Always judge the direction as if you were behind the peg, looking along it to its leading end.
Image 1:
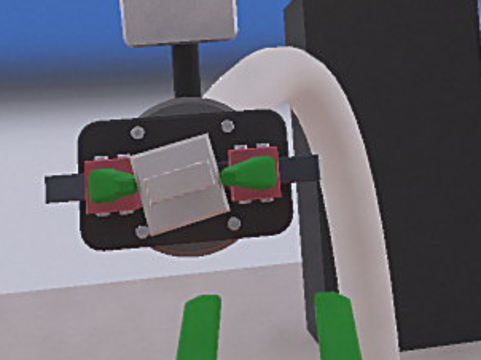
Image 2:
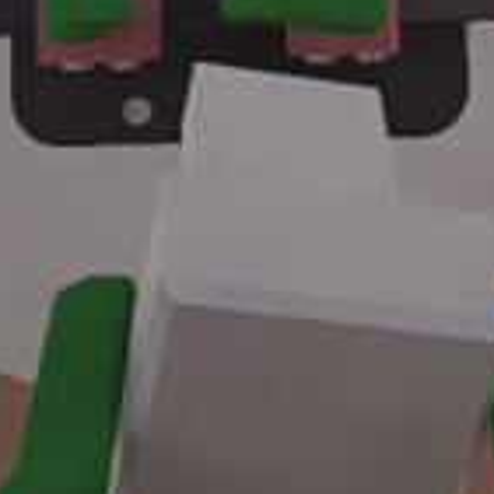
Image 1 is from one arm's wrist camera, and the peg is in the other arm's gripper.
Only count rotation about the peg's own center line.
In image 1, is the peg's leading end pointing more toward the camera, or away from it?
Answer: Toward
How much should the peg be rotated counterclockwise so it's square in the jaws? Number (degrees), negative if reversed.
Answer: +12.6
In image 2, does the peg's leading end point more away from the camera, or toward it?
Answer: Away
